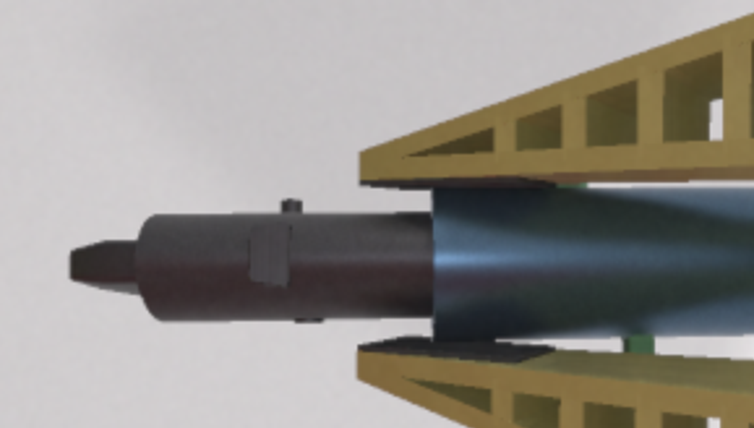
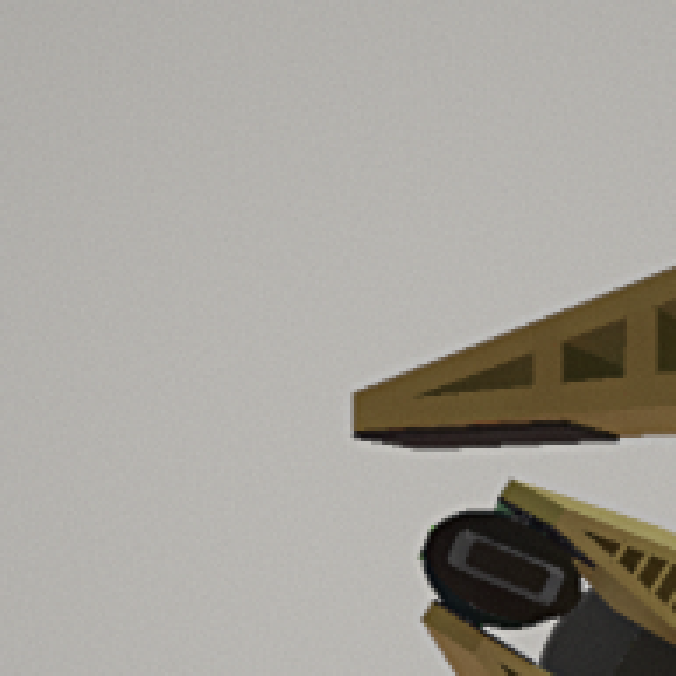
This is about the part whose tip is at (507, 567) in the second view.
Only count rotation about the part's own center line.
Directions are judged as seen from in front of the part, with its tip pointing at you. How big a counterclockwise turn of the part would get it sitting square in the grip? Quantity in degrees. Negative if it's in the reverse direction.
-10
